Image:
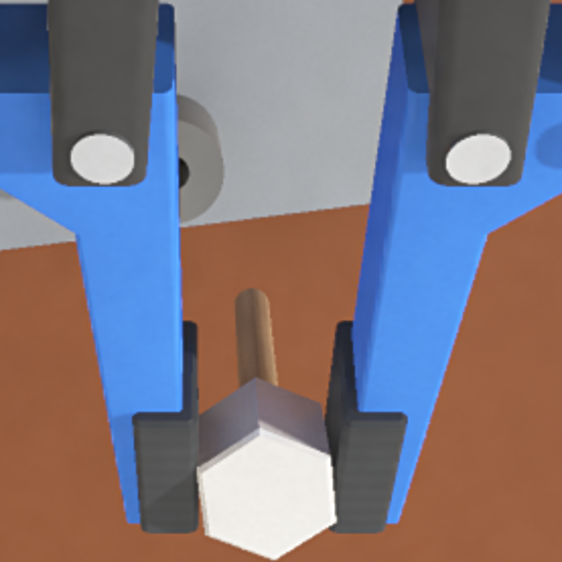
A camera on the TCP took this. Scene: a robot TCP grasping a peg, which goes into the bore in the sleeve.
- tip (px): (251, 304)
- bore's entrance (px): (171, 173)
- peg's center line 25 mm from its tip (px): (257, 382)
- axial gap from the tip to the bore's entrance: 35.7 mm
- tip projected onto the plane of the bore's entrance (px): (235, 216)
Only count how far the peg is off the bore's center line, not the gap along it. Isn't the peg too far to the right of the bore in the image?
Yes
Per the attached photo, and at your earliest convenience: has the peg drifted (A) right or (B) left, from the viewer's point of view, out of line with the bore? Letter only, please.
A
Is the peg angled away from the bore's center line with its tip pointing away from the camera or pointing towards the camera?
away
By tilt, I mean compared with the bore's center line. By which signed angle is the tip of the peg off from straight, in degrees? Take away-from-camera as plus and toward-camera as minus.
+1.7°
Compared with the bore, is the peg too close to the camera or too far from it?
Too far
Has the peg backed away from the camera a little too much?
Yes
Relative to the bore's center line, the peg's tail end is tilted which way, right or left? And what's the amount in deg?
2.1° left
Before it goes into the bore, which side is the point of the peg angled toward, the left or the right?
It's angled toward the right.
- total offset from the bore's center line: 12.4 mm
